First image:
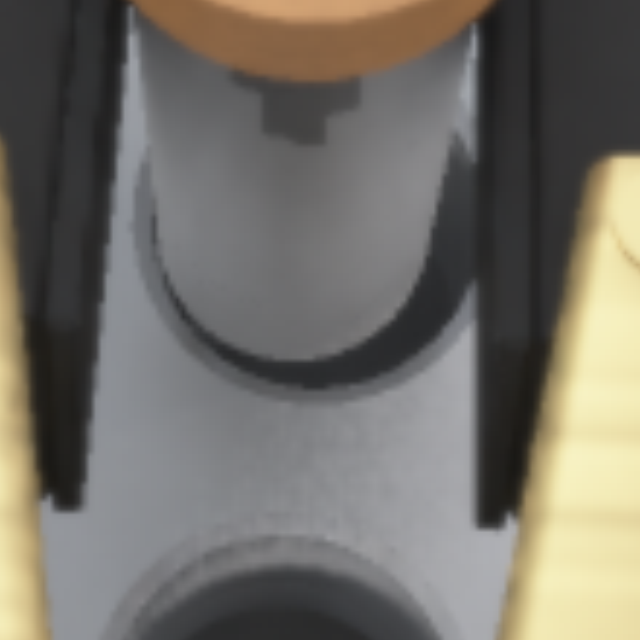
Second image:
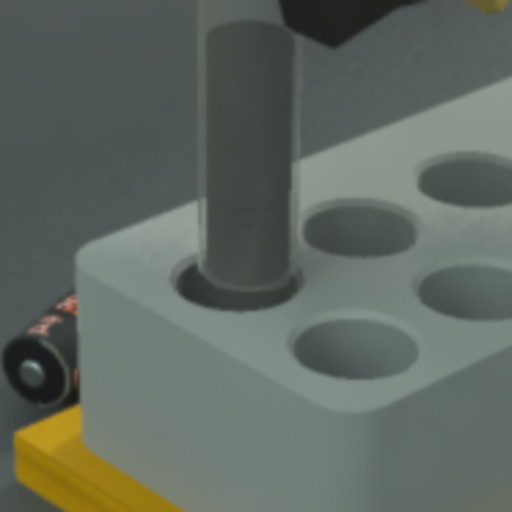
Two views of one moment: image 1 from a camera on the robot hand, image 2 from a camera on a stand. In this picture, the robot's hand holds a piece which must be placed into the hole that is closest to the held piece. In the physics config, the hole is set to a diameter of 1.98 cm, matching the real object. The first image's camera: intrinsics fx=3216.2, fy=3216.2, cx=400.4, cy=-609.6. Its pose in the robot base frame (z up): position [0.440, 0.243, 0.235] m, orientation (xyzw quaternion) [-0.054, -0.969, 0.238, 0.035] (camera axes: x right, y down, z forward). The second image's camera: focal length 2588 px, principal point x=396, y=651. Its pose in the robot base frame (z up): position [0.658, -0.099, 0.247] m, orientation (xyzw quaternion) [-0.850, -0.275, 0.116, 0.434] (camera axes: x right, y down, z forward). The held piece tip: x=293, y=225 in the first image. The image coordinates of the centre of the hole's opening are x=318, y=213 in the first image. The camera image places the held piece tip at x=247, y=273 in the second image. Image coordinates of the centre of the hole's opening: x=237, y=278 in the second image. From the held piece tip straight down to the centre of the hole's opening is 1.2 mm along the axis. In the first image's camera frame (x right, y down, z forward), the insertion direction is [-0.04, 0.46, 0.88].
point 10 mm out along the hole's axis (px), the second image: x=237, y=223
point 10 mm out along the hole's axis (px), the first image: x=321, y=170

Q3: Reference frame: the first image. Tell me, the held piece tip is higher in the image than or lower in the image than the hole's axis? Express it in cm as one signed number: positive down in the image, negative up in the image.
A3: 0.1

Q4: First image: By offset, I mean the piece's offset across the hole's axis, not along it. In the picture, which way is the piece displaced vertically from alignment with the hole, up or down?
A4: Down
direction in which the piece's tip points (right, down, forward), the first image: [-0.04, 0.46, 0.88]
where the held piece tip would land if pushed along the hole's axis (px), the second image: x=247, y=279

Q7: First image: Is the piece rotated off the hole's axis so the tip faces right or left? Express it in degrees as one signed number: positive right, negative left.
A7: 0
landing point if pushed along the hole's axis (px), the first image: x=293, y=230
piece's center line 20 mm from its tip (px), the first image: x=298, y=137
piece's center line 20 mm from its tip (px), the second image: x=248, y=160
